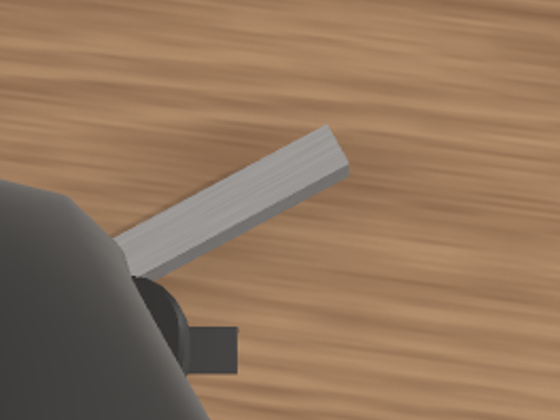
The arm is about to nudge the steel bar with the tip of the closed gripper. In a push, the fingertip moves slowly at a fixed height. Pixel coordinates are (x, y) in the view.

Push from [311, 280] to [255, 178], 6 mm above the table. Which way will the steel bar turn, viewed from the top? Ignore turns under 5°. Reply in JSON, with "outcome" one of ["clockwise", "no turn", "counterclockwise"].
{"outcome": "counterclockwise"}
